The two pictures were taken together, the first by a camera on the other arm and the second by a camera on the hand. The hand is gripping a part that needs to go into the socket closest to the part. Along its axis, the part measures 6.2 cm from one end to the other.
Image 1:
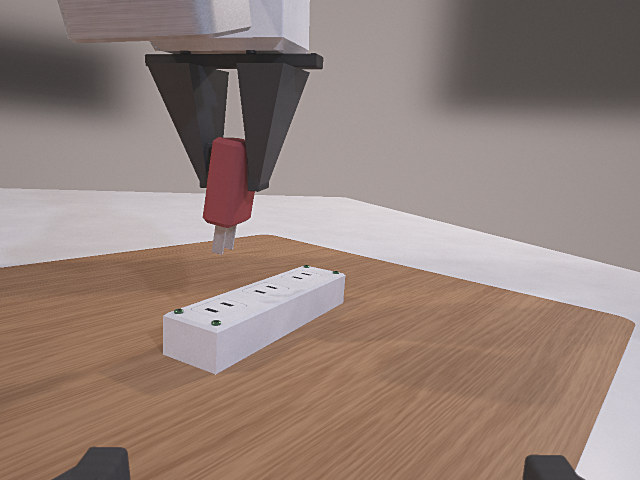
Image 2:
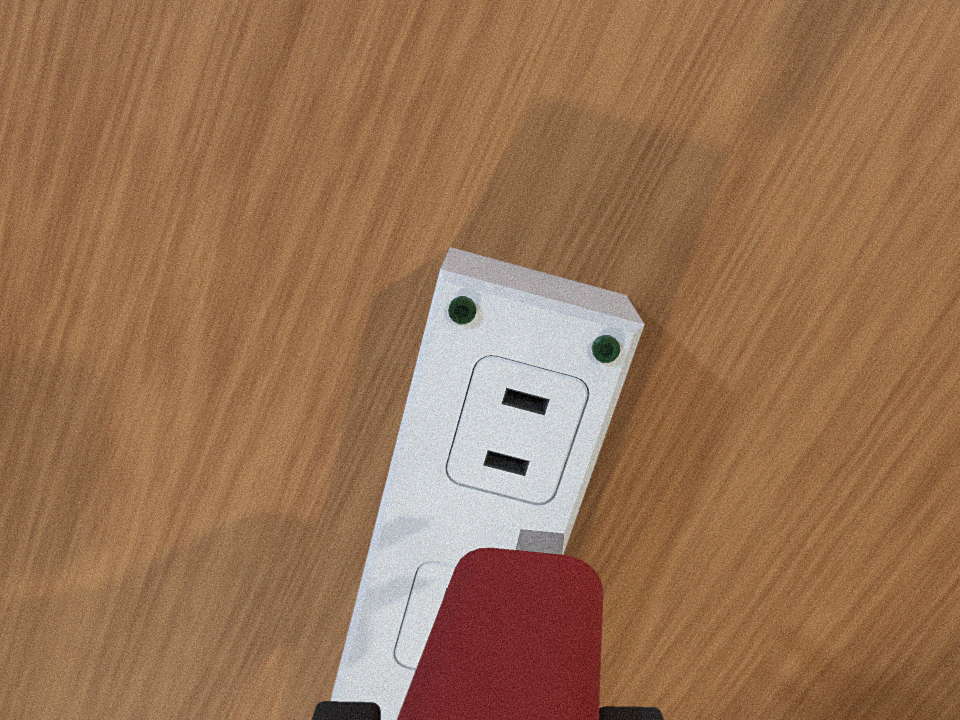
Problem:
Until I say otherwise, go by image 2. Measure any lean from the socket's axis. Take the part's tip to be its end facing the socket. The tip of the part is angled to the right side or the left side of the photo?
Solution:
It is angled to the right side.

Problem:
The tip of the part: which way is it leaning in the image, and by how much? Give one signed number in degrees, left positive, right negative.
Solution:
-8°

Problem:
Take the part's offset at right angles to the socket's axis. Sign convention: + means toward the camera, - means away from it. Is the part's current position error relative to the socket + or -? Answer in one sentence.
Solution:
The error is -.

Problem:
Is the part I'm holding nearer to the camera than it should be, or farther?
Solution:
It's farther than it should be.

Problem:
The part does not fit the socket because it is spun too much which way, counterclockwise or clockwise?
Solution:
counterclockwise

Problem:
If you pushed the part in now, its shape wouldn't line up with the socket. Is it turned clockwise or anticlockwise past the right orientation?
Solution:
It's turned anticlockwise past it.

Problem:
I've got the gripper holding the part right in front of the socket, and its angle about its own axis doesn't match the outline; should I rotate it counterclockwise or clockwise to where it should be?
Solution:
Rotate it 15° clockwise.

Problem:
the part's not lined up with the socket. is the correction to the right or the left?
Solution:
to the left

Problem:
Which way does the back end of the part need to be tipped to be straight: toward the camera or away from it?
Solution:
The back end needs to be tipped away from the camera.

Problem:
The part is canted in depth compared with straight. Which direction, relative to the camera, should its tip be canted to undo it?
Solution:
Toward the camera

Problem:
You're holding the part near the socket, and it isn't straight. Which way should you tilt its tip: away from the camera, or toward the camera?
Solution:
toward
